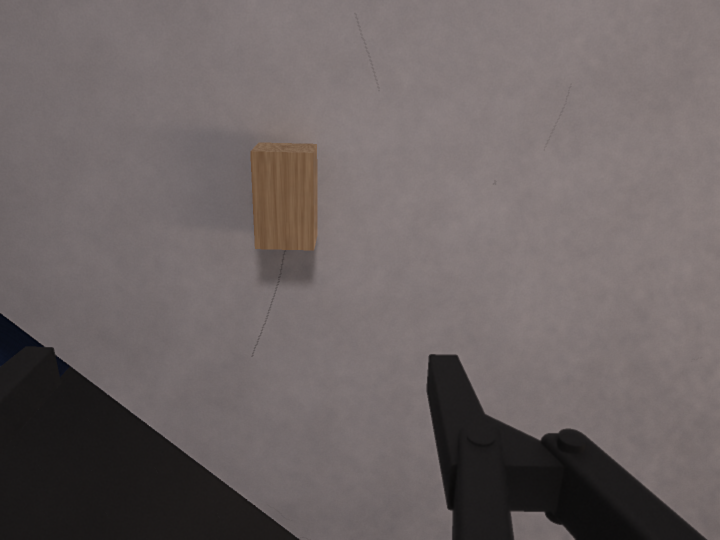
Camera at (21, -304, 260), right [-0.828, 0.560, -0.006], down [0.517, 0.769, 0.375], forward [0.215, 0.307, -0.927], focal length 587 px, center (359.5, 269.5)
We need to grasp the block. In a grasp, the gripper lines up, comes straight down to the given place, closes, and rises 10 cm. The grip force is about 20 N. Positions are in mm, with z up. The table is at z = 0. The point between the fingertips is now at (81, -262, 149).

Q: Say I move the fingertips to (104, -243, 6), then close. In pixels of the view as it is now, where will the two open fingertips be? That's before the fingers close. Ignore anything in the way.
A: (203, 256) and (378, 259)

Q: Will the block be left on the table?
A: Yes.
